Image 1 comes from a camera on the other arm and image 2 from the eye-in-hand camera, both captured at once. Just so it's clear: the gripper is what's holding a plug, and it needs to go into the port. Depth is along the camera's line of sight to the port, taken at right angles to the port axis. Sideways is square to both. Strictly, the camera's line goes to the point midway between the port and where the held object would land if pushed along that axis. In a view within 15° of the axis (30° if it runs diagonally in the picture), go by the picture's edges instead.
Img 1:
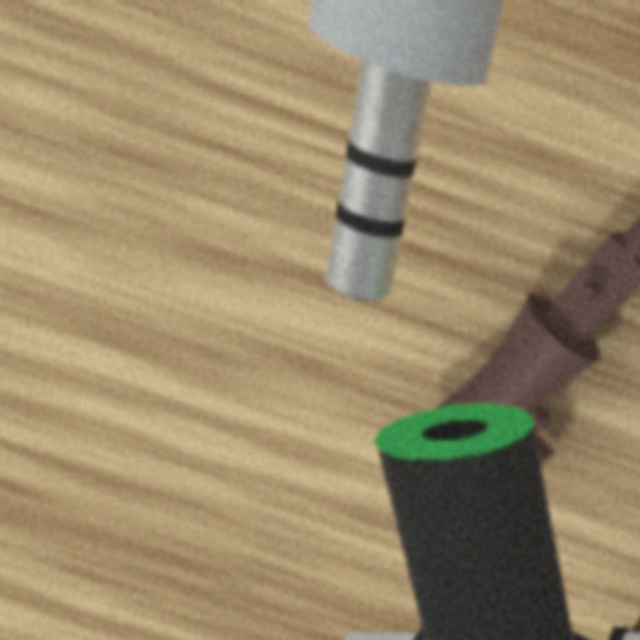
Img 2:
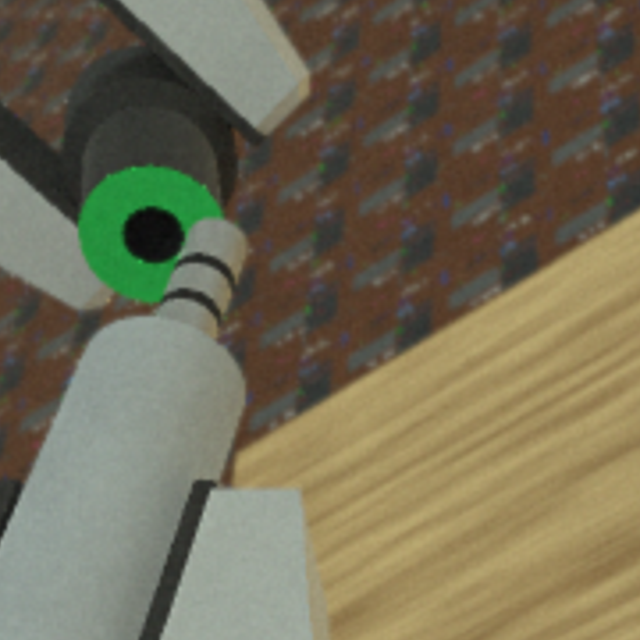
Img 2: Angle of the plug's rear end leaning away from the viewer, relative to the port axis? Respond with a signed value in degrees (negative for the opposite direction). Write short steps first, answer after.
Leading end at (219, 237)
30 mm back along its center line: (87, 582)
If it were straight, that would be at (244, 435)
The difference has a component of 157.7 px away from the viewer
At about 18.7 px/mm, that's 157.7 / 18.7 = 8.4 mm
Its rear end leans asin(8.4 / 30) = 16° that way, so its leading end points toward the viewer
Answer: 16

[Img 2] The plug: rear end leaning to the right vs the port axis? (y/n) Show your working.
Leading end at (219, 237)
30 mm back along its center line: (87, 582)
If it were straight, that would be at (244, 435)
The difference has a component of 170.8 px to the left
At about 21.71 px/mm, that's 170.8 / 21.71 = 7.9 mm
Its rear end leans asin(7.9 / 30) = 15° that way, so its leading end points to the right
Answer: no

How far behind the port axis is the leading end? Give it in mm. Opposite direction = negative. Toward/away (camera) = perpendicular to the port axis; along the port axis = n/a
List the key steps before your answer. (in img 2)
Img 2: leading end at (219, 237), port at (153, 235)
Img 1: leading end at (357, 293), port at (455, 430)
Let g be the gap along the axis, d the offset away from img 2's camera, and s the offset to the right in img 2
s ≈ 3.9 mm
In img 2 it looks 0.1 mm out along the axis: 0.31 g + 0.95 d - 0.05 s = 0.1
In img 1 it looks 8.4 mm out along the axis: 0.94 g + 0.12 d + 0.31 s = 8.4
Solving: g = 7.9 mm, d = -2.3 mm
Answer: -2.3

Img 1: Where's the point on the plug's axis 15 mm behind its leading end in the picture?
(403, 31)

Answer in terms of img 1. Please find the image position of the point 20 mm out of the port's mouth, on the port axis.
(376, 71)

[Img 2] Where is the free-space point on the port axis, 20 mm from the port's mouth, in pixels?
(157, 348)

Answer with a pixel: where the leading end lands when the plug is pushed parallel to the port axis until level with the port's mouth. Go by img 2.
(215, 198)

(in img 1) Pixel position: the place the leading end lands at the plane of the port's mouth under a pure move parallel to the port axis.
(388, 423)
